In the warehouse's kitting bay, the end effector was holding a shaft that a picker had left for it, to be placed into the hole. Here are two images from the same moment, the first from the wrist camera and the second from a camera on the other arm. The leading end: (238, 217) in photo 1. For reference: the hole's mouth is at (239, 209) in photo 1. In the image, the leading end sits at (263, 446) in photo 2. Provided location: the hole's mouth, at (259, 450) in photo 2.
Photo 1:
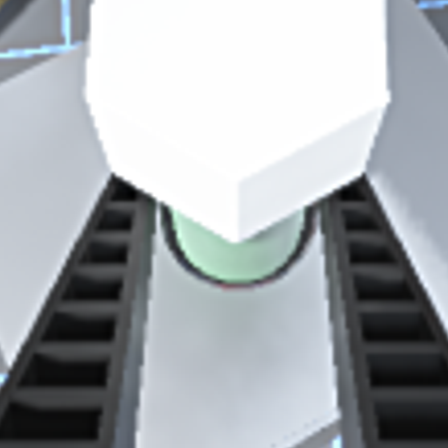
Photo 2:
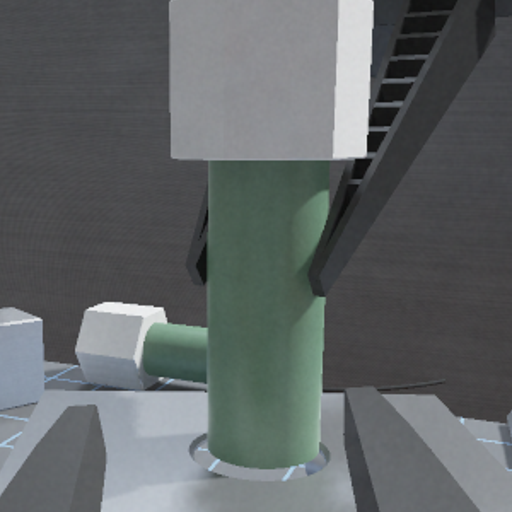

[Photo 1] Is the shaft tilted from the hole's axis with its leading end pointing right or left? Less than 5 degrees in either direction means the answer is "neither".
neither
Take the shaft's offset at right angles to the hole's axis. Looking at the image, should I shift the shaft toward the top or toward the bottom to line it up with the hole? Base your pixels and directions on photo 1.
Shift it toward the top of the image.
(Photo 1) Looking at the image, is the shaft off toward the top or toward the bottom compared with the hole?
It's off toward the bottom of the image.
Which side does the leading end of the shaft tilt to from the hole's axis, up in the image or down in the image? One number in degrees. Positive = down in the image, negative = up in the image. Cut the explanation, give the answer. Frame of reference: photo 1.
0
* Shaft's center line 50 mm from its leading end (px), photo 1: (238, 149)
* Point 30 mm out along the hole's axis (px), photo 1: (236, 171)
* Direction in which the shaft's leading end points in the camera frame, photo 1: [0.00, 0.42, 0.91]
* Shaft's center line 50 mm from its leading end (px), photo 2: (266, 256)
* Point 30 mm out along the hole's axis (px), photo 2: (263, 339)
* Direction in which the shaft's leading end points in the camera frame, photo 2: [0.00, 0.97, 0.24]
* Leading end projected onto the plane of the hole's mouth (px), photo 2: (262, 448)
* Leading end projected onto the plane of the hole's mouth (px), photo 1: (238, 218)
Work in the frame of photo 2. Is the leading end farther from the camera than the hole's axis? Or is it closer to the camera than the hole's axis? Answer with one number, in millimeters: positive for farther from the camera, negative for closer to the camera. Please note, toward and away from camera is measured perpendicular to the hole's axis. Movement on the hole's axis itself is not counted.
1.8
